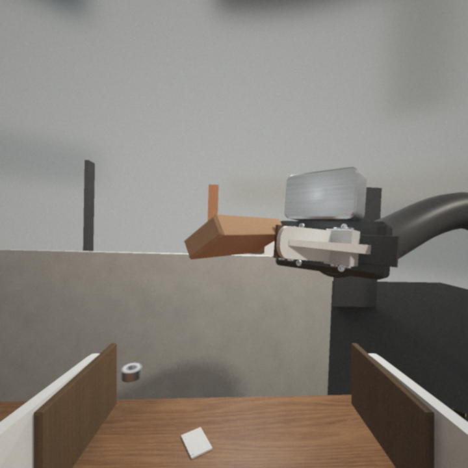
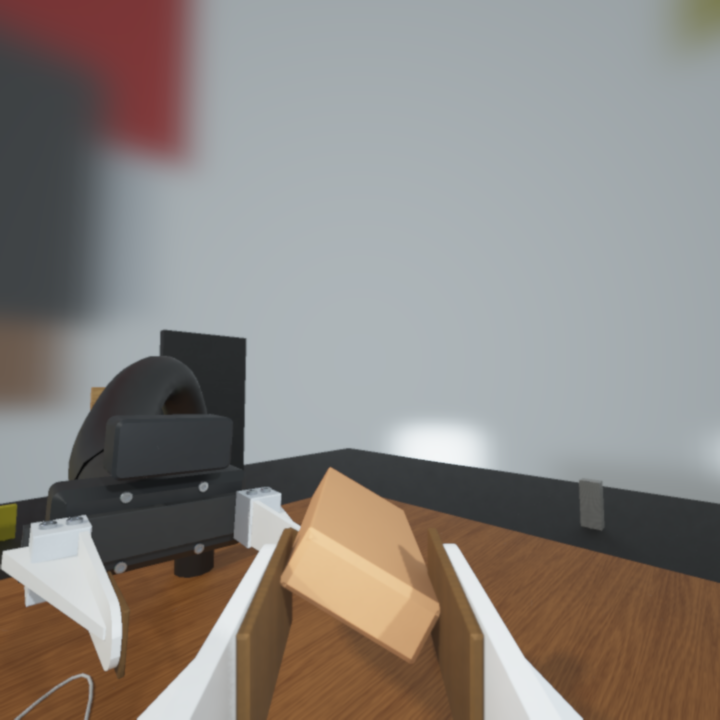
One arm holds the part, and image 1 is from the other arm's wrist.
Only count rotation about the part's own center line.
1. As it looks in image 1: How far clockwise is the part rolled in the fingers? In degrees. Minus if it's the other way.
-30

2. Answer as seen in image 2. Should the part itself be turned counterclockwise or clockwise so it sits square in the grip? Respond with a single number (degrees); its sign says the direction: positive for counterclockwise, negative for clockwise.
30

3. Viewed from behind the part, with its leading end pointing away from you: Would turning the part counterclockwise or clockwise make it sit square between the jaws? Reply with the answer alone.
counterclockwise
